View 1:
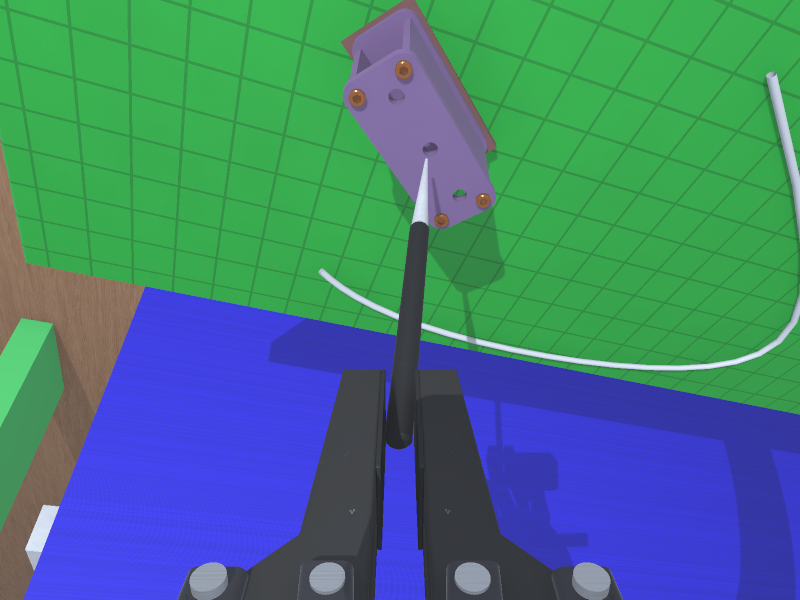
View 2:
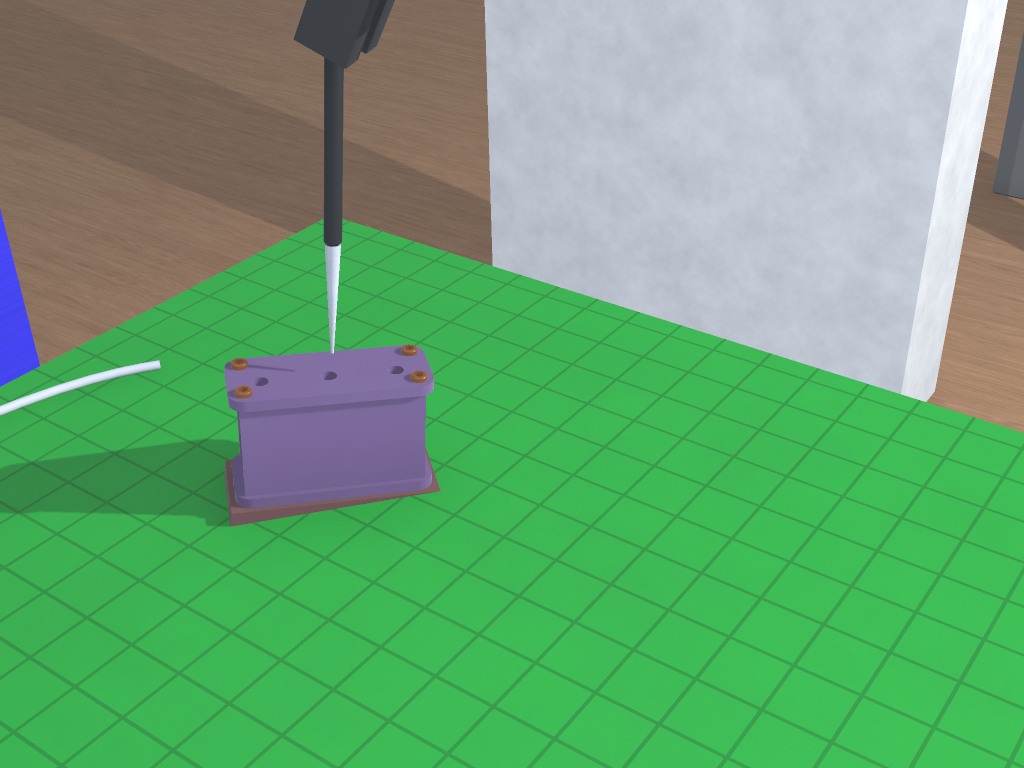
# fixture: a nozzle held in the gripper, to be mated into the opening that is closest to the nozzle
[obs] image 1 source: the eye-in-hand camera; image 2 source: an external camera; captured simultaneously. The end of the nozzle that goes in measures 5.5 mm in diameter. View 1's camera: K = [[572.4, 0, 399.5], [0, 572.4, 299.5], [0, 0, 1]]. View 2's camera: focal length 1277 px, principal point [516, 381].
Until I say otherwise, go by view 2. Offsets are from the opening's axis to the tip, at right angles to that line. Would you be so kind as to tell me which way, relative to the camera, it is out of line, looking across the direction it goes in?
Away from the camera
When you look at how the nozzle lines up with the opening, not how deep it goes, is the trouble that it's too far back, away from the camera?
Yes
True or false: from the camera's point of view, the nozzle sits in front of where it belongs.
False
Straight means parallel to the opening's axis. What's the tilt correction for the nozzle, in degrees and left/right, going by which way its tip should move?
2° right
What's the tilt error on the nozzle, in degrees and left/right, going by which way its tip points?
2° left
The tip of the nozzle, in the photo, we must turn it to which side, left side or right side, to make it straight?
right
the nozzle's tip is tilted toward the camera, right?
yes
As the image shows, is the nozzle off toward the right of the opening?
Yes
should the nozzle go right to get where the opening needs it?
no
